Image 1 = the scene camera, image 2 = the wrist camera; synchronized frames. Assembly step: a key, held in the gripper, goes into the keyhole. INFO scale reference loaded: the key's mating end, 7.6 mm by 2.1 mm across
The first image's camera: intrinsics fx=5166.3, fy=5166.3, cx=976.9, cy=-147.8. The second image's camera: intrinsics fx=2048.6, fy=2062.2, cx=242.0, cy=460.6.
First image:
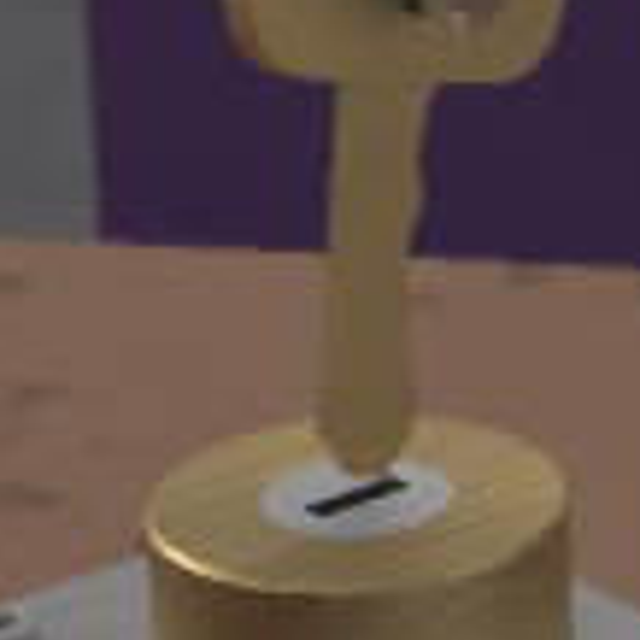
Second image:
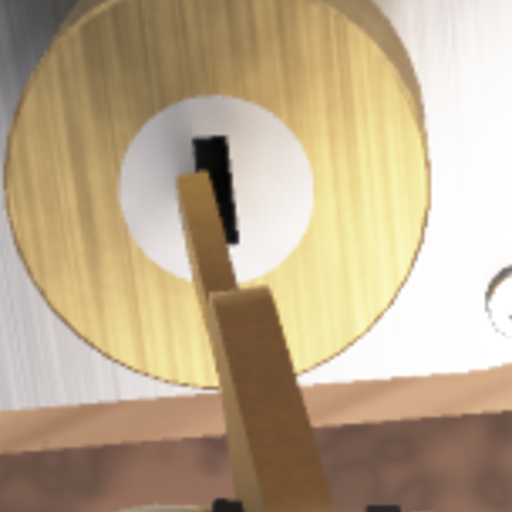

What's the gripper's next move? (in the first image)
Tilt the key's rear end 6 deg left and 17 deg toward the camera, pivoting on its tip. Shift the key 1 mm left and 1 mm away from the camera. Then guide it straight in.
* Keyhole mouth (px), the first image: (357, 497)
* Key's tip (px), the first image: (364, 475)
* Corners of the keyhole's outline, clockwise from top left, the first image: (302, 508), (392, 476), (413, 486), (322, 518)
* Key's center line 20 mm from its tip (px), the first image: (384, 192)
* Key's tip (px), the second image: (192, 199)
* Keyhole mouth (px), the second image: (216, 191)
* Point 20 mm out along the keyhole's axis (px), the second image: (196, 289)
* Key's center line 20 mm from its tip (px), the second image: (235, 367)
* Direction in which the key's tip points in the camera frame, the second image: [-0.15, -0.61, 0.78]
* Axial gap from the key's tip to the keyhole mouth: 2 mm
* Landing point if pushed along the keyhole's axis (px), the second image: (195, 189)
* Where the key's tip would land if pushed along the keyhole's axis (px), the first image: (366, 505)
